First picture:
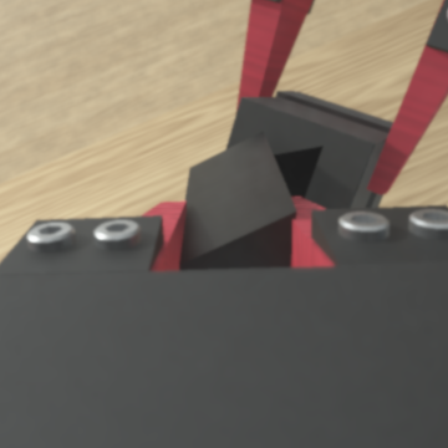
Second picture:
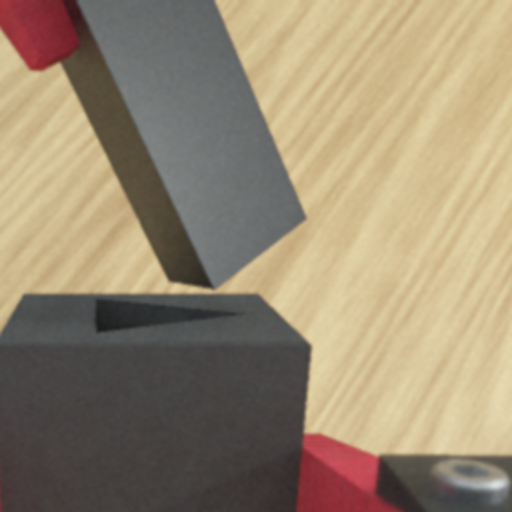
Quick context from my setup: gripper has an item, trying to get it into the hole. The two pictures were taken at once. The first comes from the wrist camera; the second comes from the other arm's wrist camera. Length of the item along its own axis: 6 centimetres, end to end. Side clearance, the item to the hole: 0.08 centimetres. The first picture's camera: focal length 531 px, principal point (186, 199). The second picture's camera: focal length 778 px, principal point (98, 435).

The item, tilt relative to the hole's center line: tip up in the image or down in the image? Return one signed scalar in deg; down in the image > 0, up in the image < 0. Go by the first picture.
-17

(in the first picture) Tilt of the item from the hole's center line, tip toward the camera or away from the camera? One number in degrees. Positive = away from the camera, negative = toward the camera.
22

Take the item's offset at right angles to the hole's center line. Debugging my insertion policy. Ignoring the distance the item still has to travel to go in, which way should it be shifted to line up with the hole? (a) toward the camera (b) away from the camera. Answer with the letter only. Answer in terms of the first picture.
a

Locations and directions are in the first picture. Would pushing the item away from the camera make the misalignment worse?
Yes

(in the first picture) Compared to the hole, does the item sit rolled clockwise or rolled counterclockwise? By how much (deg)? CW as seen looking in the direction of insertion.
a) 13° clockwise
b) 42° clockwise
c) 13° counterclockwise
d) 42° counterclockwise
c
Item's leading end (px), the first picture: (236, 169)
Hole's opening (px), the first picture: (283, 179)
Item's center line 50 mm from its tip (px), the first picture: (247, 245)
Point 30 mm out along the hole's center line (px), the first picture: (239, 198)
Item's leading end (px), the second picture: (228, 263)
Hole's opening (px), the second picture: (145, 314)
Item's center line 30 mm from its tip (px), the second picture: (130, 50)
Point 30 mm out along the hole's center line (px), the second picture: (149, 80)
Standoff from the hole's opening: 6.9 mm
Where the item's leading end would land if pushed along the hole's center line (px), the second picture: (226, 313)
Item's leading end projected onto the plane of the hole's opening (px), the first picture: (246, 166)

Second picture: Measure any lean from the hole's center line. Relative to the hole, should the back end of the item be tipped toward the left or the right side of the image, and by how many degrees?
Toward the right side, 27 degrees

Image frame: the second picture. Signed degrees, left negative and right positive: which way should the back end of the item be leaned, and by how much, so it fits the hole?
+27°

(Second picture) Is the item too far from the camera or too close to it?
Too far from the camera, by 1.7 mm.

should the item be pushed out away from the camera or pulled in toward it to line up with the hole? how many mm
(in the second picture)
pulled in toward the camera, 1.7 mm
